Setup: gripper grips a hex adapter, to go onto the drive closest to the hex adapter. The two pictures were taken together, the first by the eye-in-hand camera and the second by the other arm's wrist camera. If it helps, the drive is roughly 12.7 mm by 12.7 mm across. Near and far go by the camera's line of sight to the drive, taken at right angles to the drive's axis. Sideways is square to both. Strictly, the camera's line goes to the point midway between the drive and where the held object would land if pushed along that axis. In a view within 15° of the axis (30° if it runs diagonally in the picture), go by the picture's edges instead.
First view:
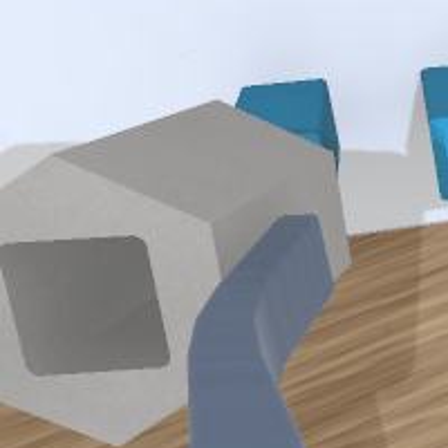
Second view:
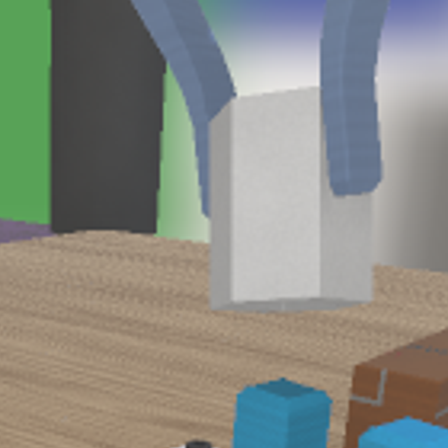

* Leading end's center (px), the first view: [240, 214]
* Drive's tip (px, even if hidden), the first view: [277, 185]
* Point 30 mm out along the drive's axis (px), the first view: [258, 277]
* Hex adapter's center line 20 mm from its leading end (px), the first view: [161, 261]
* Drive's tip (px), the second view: [285, 388]
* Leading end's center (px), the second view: [288, 306]
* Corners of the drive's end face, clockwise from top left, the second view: [243, 385], [282, 377], [327, 390], [288, 400]
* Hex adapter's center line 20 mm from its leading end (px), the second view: [288, 193]
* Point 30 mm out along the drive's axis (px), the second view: [303, 220]
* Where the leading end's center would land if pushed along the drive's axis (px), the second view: [280, 382]
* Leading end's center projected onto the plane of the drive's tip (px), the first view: [251, 175]
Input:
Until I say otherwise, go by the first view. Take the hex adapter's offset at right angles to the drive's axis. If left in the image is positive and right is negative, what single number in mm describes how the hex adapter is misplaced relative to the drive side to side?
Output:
+3 mm
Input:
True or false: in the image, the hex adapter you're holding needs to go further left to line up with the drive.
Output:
False
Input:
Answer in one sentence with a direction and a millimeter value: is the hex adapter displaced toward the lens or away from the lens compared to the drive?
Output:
It is displaced 1 mm toward the lens.
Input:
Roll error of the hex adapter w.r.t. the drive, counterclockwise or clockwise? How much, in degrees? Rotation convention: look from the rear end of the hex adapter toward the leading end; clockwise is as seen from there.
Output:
0.4° clockwise
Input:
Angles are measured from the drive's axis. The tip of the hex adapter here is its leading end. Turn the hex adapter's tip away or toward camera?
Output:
toward
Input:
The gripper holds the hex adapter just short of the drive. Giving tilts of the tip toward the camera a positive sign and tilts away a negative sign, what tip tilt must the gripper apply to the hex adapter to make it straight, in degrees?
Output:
+2.5°
